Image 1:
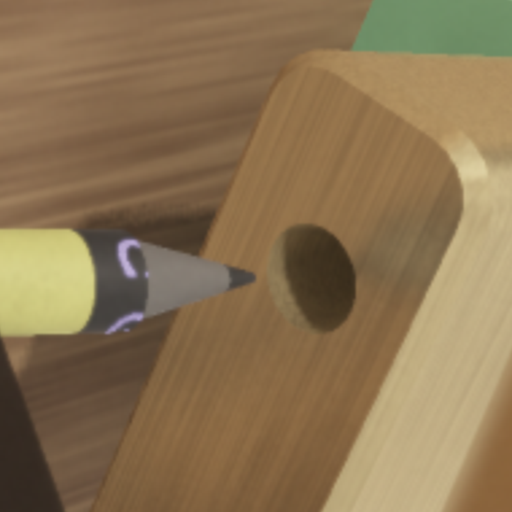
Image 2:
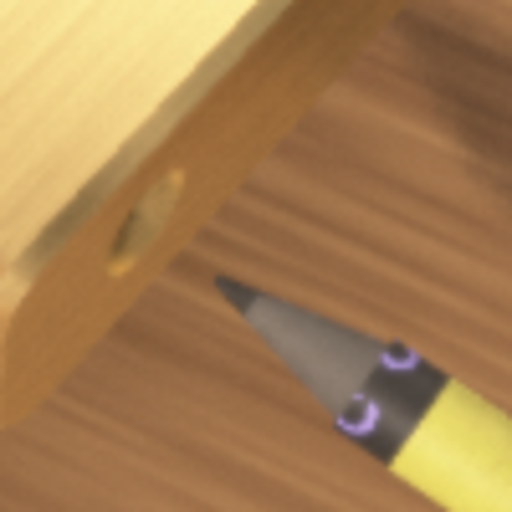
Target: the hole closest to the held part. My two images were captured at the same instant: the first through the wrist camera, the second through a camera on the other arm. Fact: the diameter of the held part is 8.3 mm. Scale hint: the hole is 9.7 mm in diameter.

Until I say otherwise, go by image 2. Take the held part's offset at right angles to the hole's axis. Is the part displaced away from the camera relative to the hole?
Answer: Yes
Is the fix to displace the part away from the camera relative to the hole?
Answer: No
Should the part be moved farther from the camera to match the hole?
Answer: No
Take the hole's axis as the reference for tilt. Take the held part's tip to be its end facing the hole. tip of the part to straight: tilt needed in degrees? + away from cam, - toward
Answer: +13°
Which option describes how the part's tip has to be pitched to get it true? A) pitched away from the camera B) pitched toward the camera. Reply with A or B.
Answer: A
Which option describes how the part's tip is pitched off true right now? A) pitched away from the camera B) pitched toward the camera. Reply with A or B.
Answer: B
